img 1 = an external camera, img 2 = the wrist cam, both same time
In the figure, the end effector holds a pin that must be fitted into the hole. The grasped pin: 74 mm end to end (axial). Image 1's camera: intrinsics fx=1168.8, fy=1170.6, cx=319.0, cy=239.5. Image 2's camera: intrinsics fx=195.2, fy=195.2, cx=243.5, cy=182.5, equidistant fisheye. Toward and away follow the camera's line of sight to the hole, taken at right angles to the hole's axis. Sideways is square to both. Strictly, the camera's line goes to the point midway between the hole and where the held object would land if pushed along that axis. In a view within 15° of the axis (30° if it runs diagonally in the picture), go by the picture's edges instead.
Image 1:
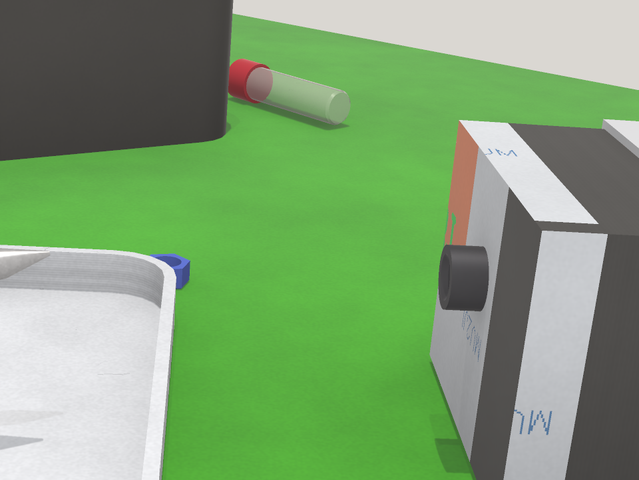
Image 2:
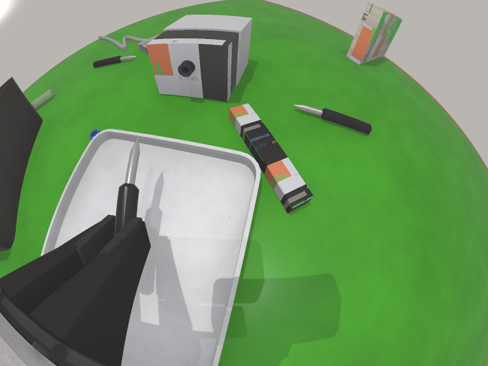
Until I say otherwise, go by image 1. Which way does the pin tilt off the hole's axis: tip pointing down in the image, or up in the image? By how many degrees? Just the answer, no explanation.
15° up
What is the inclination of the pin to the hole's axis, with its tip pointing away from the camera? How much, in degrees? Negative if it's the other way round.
8
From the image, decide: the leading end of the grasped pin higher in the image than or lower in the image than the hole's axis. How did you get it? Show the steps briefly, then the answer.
Tip at (49, 253), hole at (445, 277)
Gap along the axis ≈ 66.1 mm
Pushed straight in, it lands at (449, 272)
Its miss has a component of 4.5 px up in the image
Scale that way ≈ 5.9 px/mm
Offset = 4.5 / 5.9 = 0.8 mm
=> higher
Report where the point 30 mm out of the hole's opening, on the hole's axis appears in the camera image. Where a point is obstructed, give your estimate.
(270, 268)
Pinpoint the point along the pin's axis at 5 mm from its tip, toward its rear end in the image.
(18, 259)
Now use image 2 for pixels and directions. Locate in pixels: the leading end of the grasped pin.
(138, 138)
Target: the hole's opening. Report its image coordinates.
(184, 70)
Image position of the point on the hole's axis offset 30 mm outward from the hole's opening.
(164, 95)
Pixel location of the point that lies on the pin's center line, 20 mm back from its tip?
(130, 176)
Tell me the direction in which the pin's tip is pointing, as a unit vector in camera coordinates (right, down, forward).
[0.00, -0.97, 0.26]
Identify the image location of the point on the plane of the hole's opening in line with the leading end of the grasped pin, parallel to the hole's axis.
(187, 68)
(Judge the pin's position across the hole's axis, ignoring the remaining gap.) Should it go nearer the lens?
No
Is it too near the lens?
Yes
